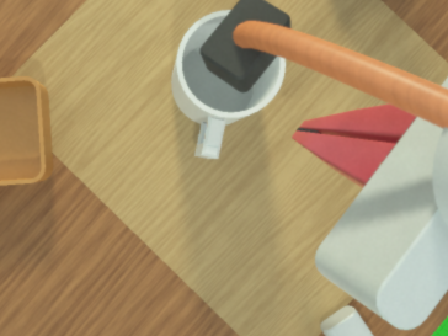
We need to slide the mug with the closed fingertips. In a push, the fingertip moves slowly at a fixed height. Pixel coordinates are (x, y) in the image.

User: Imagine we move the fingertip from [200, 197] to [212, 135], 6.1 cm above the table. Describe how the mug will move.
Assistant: It slides along with almost no turn.

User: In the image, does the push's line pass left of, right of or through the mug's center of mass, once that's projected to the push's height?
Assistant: Through it

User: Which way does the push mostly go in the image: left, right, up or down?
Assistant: up
